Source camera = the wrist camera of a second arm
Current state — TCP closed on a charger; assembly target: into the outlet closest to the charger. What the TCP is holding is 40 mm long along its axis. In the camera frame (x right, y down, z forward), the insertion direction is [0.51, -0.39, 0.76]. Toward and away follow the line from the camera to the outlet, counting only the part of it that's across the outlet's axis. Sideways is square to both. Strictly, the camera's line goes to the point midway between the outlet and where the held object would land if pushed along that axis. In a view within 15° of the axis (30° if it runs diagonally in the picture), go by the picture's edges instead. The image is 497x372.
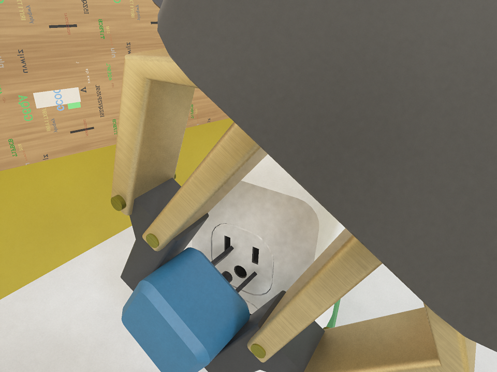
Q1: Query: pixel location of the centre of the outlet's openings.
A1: x=240, y=260
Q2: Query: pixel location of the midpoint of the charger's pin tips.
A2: x=235, y=269
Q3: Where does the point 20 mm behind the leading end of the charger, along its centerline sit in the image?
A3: x=200, y=300
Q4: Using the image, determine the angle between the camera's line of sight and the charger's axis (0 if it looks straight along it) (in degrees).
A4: 53°
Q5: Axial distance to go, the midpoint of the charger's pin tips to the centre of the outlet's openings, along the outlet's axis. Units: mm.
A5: 4.7 mm
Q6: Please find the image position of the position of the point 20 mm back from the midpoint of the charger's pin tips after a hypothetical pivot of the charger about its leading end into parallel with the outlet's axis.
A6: x=203, y=301
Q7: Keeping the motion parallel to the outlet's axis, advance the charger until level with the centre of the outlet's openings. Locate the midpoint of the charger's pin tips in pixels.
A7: x=241, y=262
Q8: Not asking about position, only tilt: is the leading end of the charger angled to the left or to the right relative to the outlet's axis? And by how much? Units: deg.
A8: Right, 4°
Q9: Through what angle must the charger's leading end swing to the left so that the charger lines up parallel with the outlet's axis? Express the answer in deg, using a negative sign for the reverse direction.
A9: 4
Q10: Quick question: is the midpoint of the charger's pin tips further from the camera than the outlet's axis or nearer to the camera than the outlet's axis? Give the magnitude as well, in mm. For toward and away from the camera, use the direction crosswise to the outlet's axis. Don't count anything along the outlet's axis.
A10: Further, 0.5 mm
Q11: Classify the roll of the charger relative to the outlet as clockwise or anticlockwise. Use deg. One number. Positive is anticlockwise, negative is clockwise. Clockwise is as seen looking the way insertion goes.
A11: -32
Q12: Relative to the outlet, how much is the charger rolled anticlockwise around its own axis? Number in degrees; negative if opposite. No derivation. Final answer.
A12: -32
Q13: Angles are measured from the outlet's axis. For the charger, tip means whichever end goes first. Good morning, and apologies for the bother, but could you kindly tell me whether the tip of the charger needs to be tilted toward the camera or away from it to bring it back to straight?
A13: Away
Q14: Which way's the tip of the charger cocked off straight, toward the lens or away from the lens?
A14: Toward
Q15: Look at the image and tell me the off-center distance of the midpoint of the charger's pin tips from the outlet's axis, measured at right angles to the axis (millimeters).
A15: 0.9 mm
